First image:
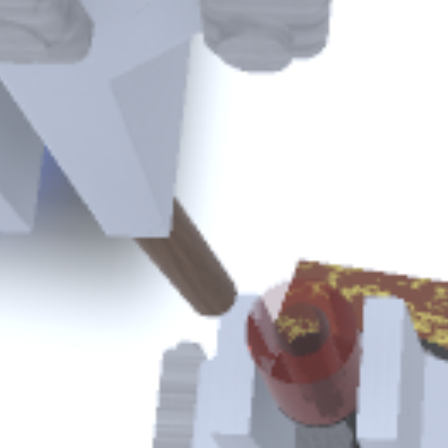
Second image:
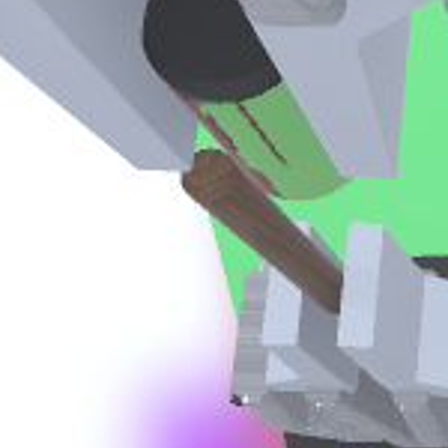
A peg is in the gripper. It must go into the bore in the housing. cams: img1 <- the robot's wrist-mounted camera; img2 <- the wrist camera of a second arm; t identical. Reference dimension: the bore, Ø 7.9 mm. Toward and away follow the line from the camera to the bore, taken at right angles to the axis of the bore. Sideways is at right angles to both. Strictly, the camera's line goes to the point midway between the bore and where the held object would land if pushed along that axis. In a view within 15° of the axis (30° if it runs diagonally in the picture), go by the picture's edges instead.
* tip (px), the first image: (212, 293)
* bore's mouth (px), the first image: (301, 329)
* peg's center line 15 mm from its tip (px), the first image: (187, 261)
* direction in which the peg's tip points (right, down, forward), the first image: [0.02, 0.22, 0.98]
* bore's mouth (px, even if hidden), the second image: (305, 138)
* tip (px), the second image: (208, 175)
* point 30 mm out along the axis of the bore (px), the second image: (363, 223)
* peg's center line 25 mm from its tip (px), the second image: (268, 231)
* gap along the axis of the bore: 3.3 mm
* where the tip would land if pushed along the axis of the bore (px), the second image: (198, 164)
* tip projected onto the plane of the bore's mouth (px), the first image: (216, 301)

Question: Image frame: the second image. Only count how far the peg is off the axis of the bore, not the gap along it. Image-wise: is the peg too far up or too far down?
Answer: Too far down

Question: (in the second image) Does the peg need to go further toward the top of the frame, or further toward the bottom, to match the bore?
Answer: Further toward the top

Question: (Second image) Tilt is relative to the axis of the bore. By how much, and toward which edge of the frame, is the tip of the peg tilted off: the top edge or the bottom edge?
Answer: 3° toward the bottom edge

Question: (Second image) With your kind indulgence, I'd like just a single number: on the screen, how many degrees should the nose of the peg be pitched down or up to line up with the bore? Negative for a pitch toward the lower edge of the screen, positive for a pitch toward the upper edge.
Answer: +3°

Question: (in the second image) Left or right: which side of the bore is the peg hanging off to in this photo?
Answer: left

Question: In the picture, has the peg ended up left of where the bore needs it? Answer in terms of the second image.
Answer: Yes

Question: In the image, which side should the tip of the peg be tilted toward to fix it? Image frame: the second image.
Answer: Left

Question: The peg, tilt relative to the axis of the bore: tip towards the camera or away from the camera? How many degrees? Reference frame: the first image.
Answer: 2 deg away

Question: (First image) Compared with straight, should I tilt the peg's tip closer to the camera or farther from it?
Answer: Closer to the camera.
